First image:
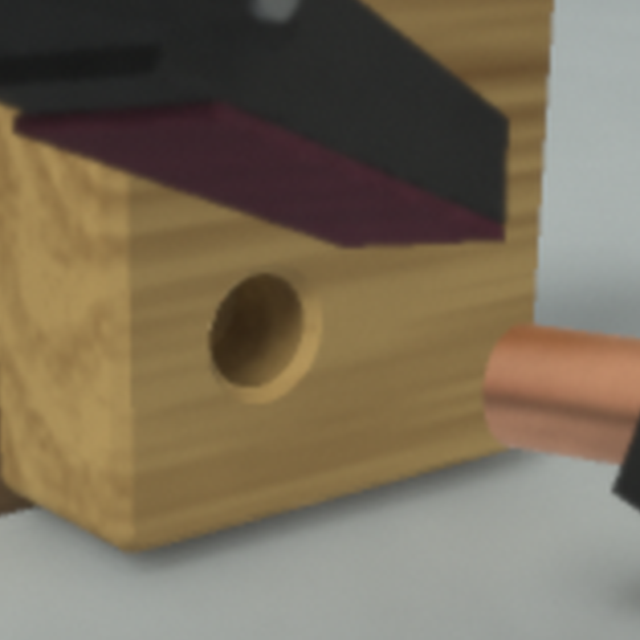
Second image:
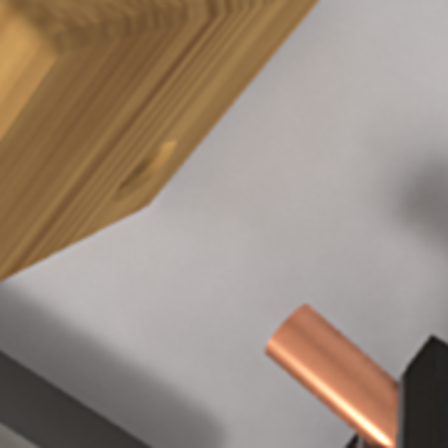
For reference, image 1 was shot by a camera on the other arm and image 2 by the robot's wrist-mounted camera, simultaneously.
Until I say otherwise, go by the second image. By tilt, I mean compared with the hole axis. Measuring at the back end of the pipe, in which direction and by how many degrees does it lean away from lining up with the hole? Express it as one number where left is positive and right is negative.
-5°
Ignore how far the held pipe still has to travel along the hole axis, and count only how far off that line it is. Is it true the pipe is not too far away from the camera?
Yes
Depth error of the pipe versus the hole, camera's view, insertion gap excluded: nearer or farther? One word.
nearer
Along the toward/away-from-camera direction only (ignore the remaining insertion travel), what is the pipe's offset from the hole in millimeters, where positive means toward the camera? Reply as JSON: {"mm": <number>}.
{"mm": 4}
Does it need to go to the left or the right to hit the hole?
right
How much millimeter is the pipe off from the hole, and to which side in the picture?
1 mm to the left
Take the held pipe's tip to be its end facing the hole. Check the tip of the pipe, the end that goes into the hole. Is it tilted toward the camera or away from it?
Away from it
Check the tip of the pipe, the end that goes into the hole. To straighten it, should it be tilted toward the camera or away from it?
Toward the camera
